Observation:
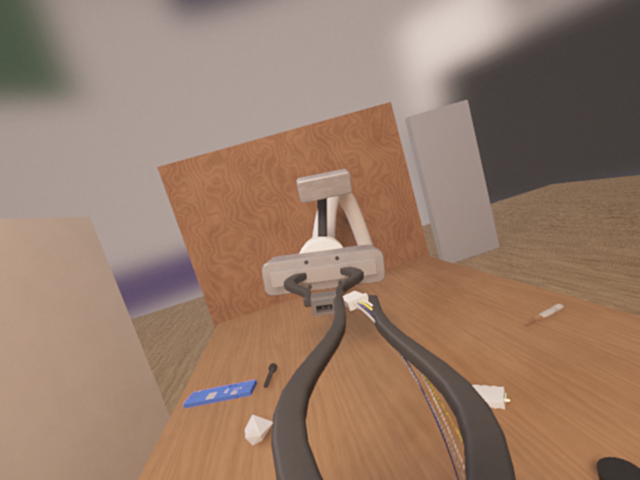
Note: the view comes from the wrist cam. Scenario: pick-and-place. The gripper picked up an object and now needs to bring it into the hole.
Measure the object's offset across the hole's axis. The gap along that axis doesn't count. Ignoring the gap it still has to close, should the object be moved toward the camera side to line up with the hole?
No
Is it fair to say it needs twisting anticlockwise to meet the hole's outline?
No
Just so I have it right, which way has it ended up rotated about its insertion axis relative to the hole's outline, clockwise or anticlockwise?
Anticlockwise
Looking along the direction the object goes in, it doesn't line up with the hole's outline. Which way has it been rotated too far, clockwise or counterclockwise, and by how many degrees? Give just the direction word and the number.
counterclockwise 11
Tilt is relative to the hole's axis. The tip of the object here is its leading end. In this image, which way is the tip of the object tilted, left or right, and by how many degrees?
Left, 21 degrees
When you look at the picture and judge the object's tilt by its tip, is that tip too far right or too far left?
The tip is too far left.
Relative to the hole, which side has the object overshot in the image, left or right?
Right
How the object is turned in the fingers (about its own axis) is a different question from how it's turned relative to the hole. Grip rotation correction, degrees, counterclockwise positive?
-16°
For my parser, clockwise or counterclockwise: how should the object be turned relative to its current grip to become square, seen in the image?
clockwise
